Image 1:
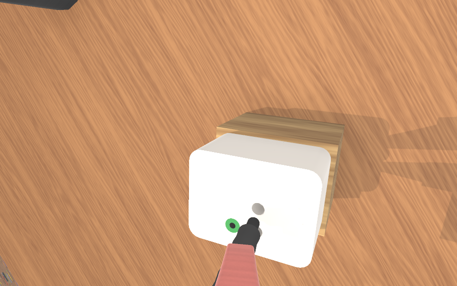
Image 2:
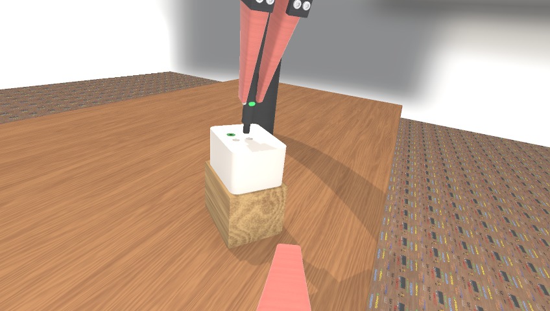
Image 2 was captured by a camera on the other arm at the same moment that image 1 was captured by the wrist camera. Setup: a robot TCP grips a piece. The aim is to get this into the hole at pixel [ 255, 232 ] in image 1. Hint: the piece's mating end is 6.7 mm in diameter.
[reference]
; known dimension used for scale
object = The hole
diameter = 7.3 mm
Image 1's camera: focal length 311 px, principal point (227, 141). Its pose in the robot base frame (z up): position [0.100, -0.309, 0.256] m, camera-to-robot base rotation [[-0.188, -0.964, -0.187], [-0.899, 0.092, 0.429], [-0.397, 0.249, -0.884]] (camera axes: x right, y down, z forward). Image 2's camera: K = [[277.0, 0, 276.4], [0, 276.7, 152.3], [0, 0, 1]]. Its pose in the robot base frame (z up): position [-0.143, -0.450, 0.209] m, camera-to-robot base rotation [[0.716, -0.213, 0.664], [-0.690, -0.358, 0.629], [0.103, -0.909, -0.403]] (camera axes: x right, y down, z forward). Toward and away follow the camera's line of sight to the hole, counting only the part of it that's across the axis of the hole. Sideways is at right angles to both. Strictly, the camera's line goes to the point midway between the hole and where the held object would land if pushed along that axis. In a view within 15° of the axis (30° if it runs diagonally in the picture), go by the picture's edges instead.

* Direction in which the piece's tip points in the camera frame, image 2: [-0.16, 0.86, 0.49]
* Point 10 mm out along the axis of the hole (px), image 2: (236, 130)
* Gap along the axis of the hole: 7.1 mm
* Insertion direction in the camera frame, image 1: [0.40, -0.25, 0.88]
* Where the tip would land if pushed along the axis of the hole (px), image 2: (245, 139)
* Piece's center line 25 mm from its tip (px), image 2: (248, 109)
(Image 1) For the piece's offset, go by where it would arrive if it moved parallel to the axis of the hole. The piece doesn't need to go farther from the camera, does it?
Yes, it does.
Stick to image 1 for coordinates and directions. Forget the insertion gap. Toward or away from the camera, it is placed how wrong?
Too much toward the camera
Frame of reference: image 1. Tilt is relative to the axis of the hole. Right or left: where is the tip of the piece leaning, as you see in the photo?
left
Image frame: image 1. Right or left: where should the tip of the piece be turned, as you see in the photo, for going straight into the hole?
right
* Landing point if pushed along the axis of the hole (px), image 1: (257, 216)
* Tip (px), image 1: (253, 222)
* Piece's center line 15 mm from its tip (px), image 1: (247, 237)
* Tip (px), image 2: (246, 132)
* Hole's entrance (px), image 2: (236, 139)
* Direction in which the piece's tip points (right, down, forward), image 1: [0.29, -0.27, 0.92]
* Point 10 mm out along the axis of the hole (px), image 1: (250, 241)
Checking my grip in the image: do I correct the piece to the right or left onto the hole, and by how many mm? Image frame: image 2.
Left, 9.4 mm
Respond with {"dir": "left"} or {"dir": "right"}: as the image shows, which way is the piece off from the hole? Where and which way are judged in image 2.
{"dir": "right"}
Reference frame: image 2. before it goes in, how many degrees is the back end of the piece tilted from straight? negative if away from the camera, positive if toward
+6°
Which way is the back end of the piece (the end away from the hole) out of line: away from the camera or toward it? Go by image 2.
Toward it
